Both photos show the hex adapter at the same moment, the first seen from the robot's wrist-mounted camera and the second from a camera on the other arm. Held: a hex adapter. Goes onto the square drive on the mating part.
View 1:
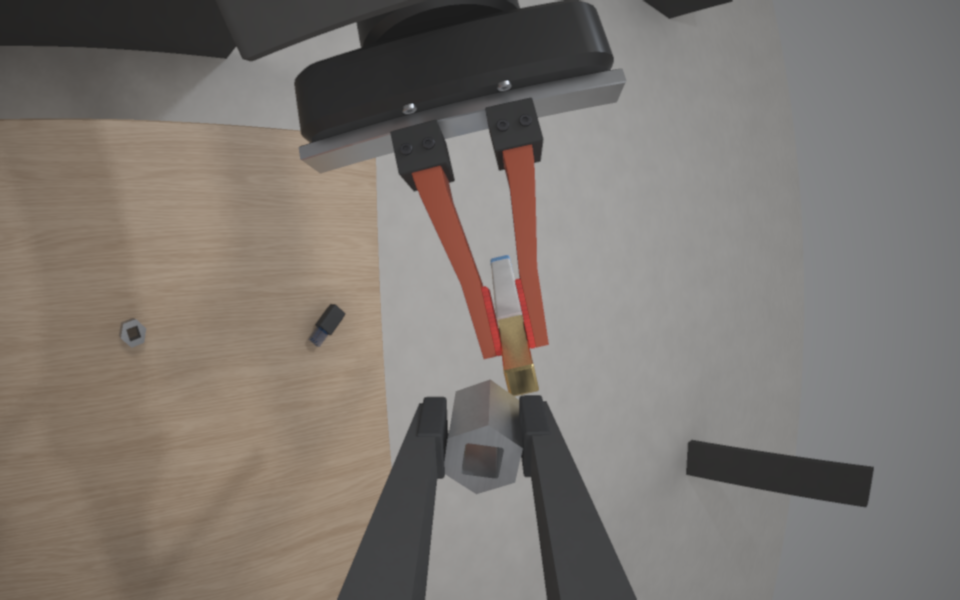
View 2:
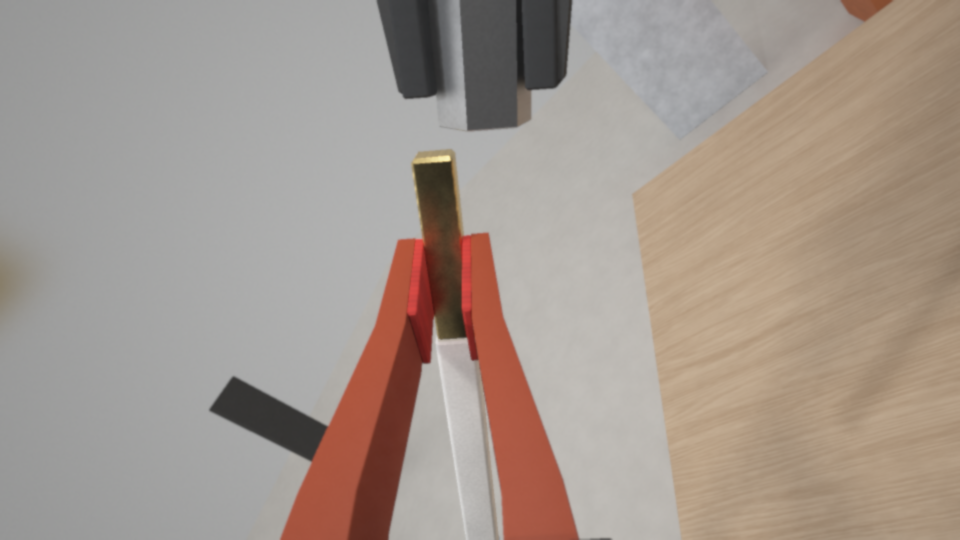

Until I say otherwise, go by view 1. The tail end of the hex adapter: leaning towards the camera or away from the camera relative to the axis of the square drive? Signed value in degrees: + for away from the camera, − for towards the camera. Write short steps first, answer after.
Leading end at (484, 411)
20 mm back along its center line: (483, 447)
If it were straight, that would be at (485, 446)
The difference has a component of 0.1 px away from the camera
At about 3.14 px/mm, that's 0.1 / 3.14 = 0.0 mm
Its tail end leans asin(0.0 / 20) = 0° that way
Answer: 0

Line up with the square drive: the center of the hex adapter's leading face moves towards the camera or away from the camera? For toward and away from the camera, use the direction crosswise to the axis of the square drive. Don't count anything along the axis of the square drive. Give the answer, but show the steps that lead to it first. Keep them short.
View 1: leading end at (484, 411), square drive at (521, 382)
View 2: leading end at (485, 123), square drive at (433, 153)
Let g be the gap along the axis, d the offset away from view 1's camera, and s the offset to the right in view 1
s ≈ -11.8 mm
In view 1 it looks 6.8 mm out along the axis: 0.44 g + 0.9 d + 0.07 s = 6.8
In view 2 it looks 5.4 mm out along the axis: 0.98 g + 0.19 d + 0.05 s = 5.4
Solving: g = 4.9 mm, d = 6.1 mm
Answer: towards

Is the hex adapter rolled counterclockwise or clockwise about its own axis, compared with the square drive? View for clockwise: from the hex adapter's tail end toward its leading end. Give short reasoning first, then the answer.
Across its leading end, its midline runs from (453, 406) to (516, 415)
Matched to the square drive, that would run from (454, 417) to (515, 405)
So it's rolled about 22° clockwise
Answer: clockwise

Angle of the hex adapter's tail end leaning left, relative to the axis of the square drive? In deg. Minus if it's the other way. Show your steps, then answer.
Leading end at (484, 411)
20 mm back along its center line: (483, 447)
If it were straight, that would be at (485, 446)
The difference has a component of 2.7 px left
At about 3.76 px/mm, that's 2.7 / 3.76 = 0.7 mm
Its tail end leans asin(0.7 / 20) = 2° that way, so its leading end points right
Answer: 2

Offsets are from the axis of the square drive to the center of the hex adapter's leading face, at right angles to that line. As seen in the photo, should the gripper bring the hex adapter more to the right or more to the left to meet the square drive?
It should bring it more to the right.
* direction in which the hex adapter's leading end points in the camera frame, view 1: [0.04, -0.30, 0.95]
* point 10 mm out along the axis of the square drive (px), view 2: (427, 107)
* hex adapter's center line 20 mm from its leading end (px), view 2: (481, 26)
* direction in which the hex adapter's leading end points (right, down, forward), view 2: [0.05, 0.90, 0.44]
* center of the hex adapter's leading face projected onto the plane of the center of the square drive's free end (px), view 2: (487, 145)
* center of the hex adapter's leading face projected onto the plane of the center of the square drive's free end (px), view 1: (484, 403)

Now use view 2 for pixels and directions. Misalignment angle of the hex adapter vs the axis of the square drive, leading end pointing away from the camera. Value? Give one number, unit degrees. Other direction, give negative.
0

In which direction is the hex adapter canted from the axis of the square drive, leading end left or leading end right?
left

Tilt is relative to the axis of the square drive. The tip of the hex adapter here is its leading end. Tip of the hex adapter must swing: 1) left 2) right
2

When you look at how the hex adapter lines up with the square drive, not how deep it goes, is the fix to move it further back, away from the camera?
No
